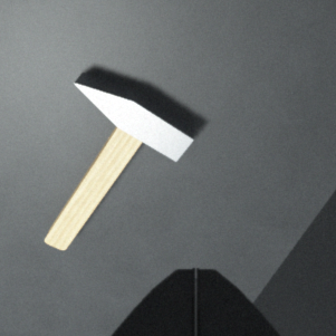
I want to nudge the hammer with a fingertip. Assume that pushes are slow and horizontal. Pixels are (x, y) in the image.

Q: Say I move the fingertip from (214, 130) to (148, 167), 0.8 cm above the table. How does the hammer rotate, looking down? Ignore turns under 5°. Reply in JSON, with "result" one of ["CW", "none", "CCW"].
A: {"result": "CW"}
